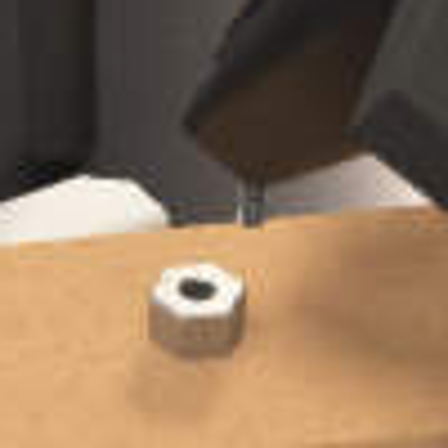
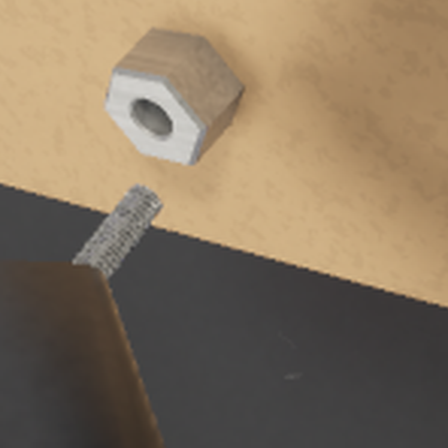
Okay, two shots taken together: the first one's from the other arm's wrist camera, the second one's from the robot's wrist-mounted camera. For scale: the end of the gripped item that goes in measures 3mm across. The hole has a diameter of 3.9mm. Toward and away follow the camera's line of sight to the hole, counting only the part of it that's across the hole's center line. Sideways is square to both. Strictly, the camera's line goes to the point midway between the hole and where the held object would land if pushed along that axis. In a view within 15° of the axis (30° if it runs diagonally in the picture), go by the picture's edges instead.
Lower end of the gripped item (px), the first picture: [251, 219]
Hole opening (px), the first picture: [197, 289]
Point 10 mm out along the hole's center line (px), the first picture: [199, 212]
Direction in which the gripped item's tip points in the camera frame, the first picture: [0.10, 0.76, 0.64]
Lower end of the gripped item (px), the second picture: [147, 196]
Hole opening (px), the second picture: [151, 119]
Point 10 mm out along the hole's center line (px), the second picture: [79, 196]
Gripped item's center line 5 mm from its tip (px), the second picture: [111, 243]
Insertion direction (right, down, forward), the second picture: [0.60, -0.61, 0.52]
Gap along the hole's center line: 8 mm
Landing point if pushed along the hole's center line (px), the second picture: [207, 130]
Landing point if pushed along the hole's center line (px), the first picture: [249, 283]
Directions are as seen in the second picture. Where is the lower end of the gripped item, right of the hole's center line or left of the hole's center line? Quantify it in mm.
4 mm right
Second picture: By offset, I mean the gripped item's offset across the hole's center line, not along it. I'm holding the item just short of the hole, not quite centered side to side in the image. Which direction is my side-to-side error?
Rightward.
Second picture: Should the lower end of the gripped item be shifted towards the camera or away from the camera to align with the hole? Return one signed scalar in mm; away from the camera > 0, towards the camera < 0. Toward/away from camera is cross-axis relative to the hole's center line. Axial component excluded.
+4
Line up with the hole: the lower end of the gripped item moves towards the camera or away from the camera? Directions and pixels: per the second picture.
Away
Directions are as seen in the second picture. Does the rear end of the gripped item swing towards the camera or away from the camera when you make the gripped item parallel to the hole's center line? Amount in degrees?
5 degrees towards
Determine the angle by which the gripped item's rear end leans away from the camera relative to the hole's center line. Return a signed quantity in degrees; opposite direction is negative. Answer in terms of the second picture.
+5
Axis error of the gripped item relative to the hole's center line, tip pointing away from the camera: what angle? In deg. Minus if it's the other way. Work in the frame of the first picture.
+6
